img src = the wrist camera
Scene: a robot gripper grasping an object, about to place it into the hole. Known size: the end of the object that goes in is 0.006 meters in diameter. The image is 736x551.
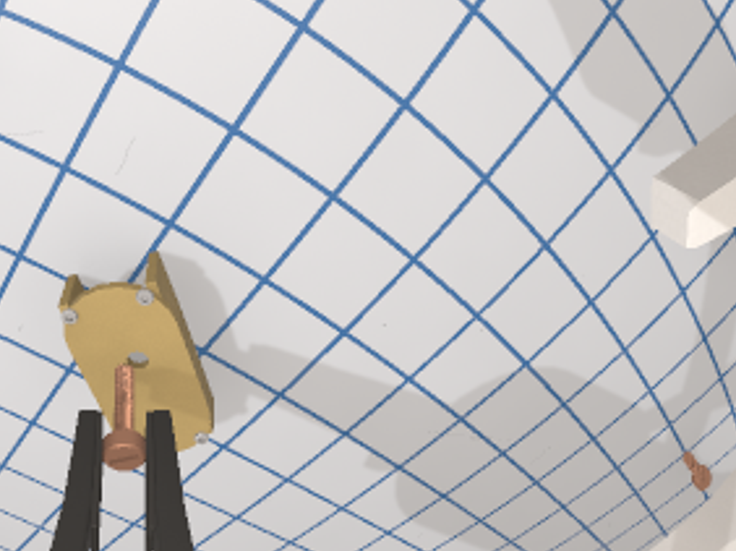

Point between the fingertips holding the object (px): [124, 427]
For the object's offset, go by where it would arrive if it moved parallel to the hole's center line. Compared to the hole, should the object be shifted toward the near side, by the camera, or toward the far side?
Toward the near side, 4 mm.
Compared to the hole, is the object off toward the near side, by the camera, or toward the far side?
Toward the far side, 4 mm.
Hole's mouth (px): [137, 360]
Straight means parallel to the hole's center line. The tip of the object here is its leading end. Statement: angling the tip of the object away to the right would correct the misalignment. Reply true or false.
true
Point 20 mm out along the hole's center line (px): [131, 408]
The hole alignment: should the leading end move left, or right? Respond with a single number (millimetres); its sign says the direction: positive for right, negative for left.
3
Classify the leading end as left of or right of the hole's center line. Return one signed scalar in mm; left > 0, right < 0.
3
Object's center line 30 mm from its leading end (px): [124, 448]
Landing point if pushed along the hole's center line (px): [124, 369]
